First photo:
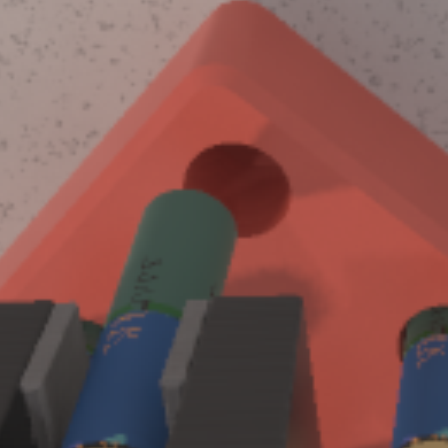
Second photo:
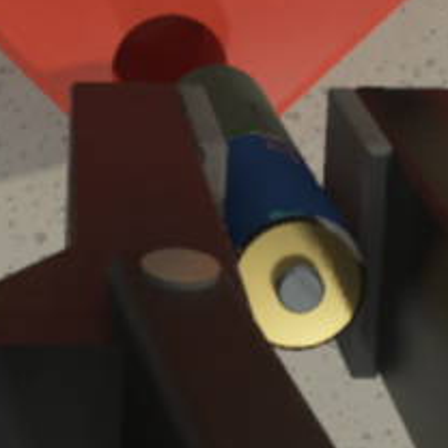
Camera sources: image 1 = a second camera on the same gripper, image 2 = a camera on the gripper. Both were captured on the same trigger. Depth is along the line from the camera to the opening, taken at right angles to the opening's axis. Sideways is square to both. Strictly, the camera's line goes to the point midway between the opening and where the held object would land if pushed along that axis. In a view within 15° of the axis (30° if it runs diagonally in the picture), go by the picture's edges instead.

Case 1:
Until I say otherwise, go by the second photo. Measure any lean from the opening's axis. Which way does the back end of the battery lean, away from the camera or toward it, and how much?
Toward the camera, 2.9 degrees.
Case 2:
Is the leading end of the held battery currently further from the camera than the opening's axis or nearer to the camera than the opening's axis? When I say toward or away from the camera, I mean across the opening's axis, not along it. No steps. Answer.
further
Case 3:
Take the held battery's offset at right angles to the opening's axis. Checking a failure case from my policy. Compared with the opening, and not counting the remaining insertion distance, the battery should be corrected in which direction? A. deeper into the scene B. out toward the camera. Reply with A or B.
B
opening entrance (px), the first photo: (237, 191)
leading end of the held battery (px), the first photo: (189, 227)
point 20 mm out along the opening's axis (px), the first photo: (208, 280)
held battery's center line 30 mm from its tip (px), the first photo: (139, 394)
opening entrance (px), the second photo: (169, 71)
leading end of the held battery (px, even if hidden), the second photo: (216, 115)
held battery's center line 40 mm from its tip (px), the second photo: (288, 264)
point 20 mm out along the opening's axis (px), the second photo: (193, 137)
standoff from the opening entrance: 10.4 mm
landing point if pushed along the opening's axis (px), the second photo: (202, 81)
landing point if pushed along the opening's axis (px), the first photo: (205, 183)
